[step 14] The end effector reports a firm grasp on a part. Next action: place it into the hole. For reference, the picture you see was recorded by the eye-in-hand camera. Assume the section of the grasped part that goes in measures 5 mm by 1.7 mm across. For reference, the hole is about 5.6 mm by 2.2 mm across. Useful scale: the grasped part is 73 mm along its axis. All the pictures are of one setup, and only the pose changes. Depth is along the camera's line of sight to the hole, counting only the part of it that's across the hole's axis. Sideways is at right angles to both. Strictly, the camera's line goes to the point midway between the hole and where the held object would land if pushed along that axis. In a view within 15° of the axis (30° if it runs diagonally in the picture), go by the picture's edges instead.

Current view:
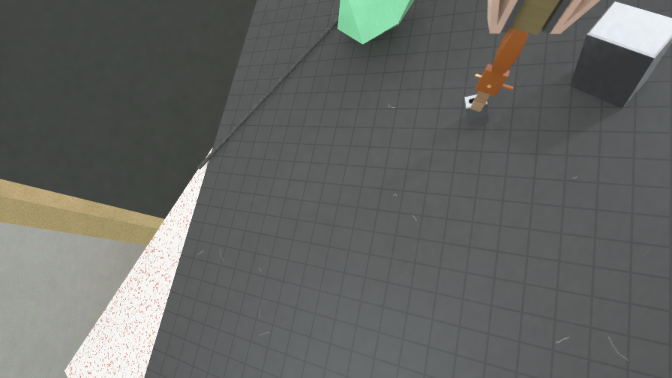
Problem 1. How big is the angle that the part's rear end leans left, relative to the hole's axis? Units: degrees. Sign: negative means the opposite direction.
-21.5
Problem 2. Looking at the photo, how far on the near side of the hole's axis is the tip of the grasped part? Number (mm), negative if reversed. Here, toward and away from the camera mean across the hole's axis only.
+6.7
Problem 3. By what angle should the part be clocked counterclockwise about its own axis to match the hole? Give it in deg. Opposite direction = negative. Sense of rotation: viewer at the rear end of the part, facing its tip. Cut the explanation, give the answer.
+23.4

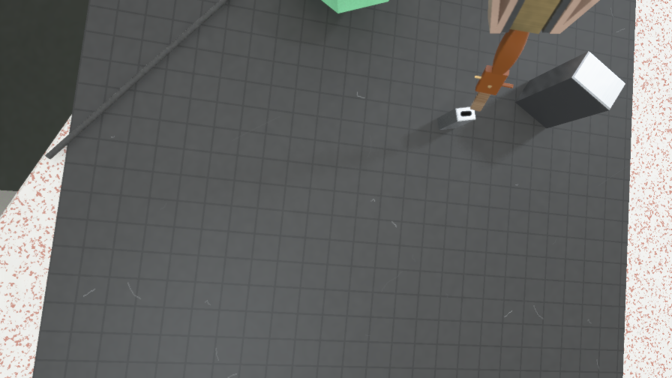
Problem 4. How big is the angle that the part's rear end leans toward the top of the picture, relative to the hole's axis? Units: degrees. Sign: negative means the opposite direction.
+21.8
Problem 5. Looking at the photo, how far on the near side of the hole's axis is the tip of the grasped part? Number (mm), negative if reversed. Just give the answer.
0.0
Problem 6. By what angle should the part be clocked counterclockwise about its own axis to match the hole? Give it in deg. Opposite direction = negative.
+25.4

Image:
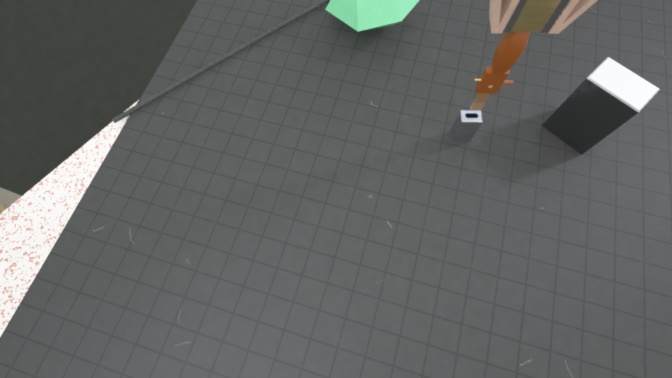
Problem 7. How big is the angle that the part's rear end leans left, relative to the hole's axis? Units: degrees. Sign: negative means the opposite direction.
0.0
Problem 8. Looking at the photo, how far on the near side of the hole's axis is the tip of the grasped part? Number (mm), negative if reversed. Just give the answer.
0.0
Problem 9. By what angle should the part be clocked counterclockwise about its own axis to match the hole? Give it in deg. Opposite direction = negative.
0.0

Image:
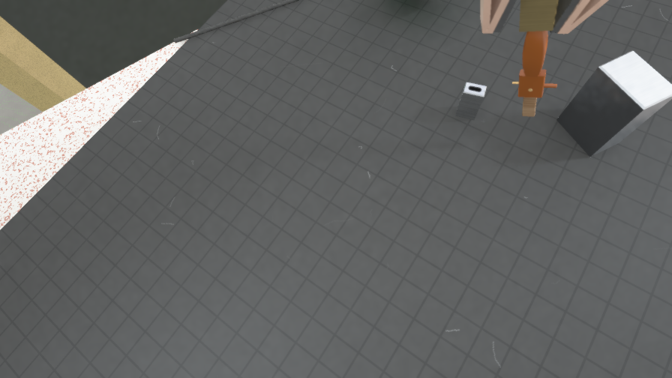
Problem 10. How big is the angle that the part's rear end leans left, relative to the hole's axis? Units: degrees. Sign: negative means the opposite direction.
+15.8
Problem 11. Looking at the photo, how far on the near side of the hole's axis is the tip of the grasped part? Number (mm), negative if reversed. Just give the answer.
+5.6
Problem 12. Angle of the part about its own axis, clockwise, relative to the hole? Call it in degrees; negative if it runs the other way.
+0.1

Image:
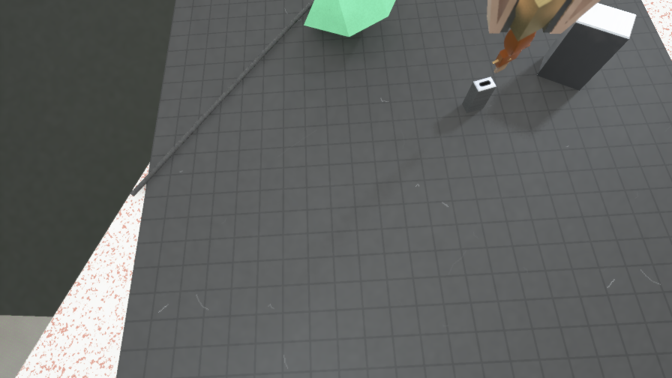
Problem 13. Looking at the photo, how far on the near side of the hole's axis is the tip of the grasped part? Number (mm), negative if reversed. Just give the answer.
+2.3

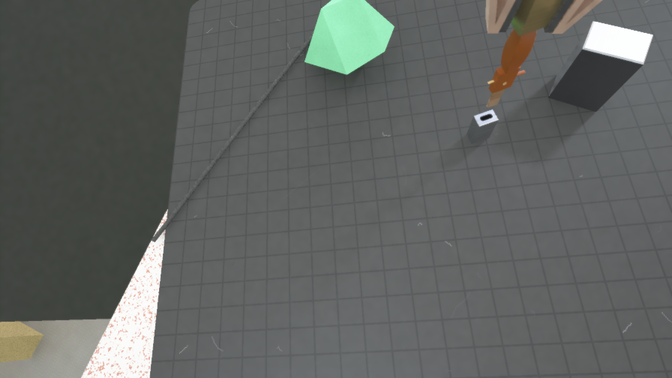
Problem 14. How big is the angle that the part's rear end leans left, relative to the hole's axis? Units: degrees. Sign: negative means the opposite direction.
+0.1
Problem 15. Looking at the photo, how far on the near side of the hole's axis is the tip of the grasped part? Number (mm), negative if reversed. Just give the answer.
-0.2
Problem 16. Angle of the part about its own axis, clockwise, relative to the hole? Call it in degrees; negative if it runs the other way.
0.0

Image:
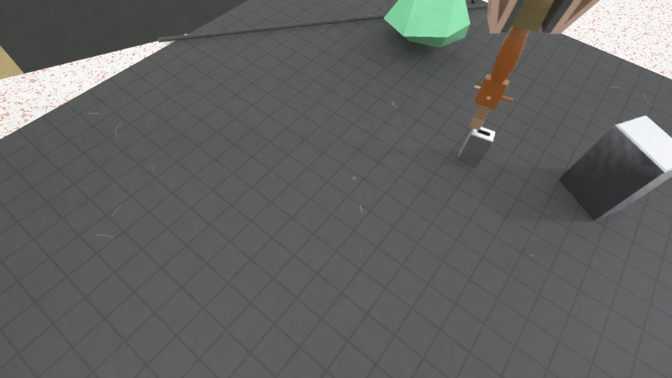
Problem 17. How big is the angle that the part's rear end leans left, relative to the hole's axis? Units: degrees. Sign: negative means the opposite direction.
+2.9

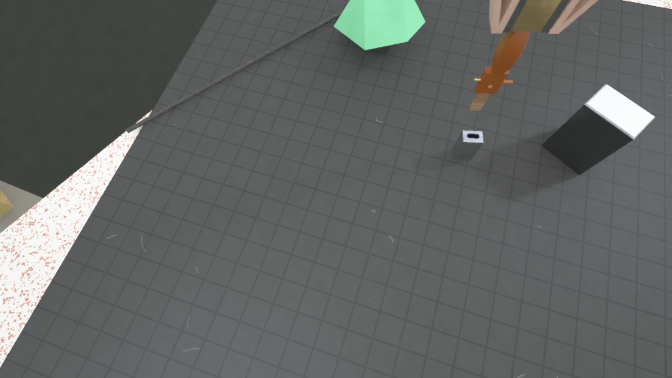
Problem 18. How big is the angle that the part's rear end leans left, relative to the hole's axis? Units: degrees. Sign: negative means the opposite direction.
-0.2
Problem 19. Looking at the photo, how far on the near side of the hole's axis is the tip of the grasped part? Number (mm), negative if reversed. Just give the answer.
-3.3
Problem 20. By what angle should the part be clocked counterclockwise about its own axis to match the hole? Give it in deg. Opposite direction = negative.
-1.4
